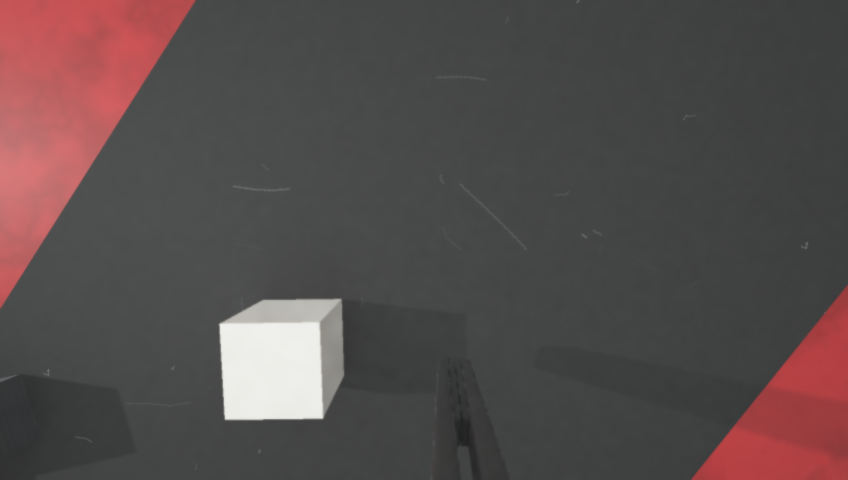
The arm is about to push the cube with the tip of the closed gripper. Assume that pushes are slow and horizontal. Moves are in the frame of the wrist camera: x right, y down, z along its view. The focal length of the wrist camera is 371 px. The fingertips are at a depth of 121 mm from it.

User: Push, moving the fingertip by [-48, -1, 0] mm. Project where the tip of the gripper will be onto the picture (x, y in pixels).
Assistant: [305, 364]

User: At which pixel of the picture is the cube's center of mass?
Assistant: [289, 352]

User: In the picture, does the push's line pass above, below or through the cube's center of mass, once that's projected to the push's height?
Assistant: Through it

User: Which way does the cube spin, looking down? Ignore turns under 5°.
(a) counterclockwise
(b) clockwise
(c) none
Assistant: c

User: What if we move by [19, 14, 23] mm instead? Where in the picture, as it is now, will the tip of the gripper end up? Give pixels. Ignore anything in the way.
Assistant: [498, 384]

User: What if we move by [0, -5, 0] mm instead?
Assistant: [453, 353]

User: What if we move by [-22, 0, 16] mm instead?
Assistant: [390, 353]

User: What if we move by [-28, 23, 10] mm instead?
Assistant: [371, 423]
